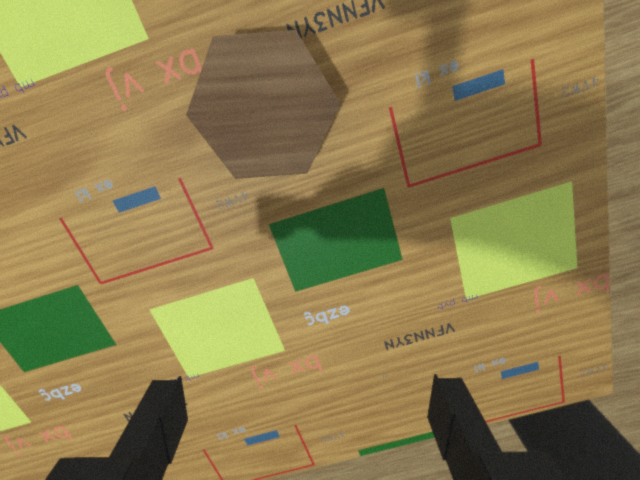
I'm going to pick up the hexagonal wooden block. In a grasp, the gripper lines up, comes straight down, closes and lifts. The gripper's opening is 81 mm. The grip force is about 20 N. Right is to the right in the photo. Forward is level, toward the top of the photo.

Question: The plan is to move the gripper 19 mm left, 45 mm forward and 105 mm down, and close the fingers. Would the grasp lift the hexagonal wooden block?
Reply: No.
